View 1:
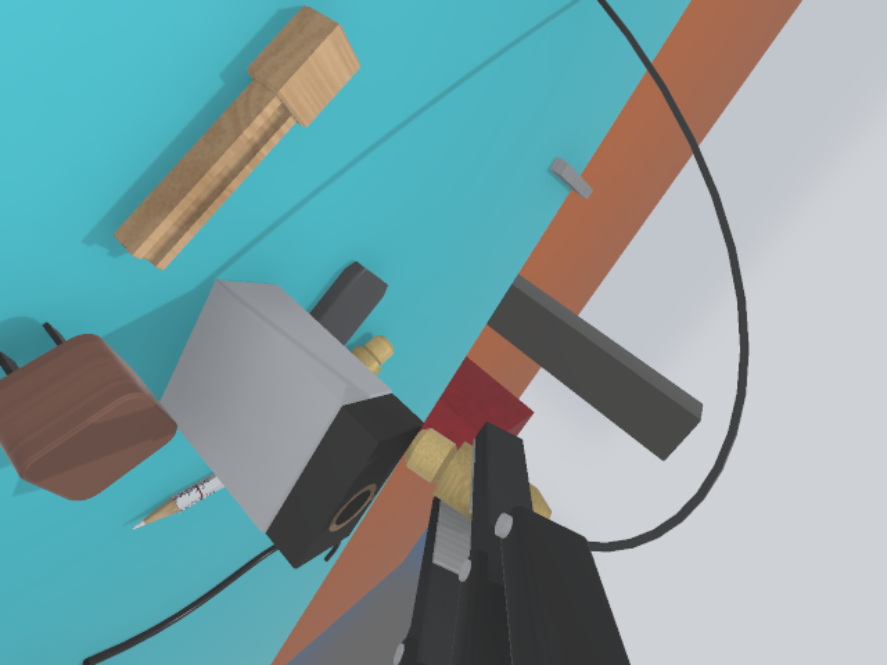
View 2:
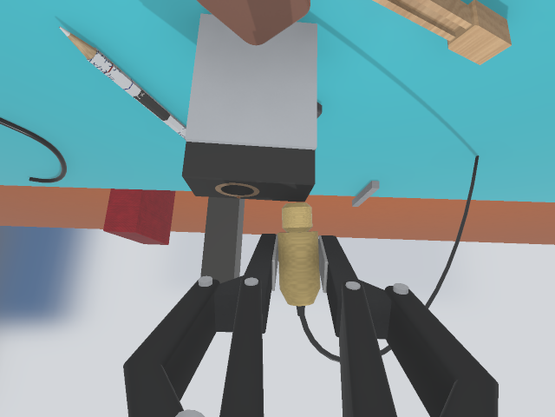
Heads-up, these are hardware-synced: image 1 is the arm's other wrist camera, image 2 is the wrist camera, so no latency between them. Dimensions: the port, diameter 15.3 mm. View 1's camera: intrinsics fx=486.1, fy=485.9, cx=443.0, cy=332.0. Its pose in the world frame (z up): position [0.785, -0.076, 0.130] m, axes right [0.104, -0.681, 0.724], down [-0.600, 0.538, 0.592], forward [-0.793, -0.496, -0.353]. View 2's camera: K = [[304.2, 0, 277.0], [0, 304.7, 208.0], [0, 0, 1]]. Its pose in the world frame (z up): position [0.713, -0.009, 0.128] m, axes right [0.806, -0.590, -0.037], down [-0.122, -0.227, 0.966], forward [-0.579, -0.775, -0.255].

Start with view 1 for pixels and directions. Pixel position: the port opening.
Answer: (353, 507)
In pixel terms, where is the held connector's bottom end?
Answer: (413, 443)
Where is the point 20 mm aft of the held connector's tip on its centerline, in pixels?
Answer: (464, 477)
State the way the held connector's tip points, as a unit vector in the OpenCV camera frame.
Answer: [-0.84, -0.50, 0.21]
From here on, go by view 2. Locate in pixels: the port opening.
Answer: (237, 190)
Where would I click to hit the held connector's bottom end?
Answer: (296, 203)
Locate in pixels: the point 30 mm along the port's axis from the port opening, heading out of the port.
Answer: (232, 255)
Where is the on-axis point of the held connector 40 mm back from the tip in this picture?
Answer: (299, 286)
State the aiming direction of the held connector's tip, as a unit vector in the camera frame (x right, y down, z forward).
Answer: [-0.04, -1.00, 0.07]
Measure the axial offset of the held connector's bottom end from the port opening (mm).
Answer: 2 mm
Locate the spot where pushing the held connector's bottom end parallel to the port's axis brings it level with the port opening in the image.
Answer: (296, 198)
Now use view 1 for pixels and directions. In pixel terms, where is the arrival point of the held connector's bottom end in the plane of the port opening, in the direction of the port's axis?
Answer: (408, 438)
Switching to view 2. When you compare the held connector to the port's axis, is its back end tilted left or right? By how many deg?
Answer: Right, 5°
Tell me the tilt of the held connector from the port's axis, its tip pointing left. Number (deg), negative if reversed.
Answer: +5
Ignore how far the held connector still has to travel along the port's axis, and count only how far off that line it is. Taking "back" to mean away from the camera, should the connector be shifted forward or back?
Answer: forward
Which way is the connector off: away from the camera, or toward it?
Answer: away
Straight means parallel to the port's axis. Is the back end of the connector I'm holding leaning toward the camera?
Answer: No.
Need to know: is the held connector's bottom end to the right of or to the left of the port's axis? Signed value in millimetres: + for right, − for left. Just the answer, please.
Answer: +28
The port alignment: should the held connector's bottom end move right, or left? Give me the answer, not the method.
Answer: Left
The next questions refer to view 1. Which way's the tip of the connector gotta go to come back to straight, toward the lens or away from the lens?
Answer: Away
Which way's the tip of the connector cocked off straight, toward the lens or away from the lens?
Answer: Toward
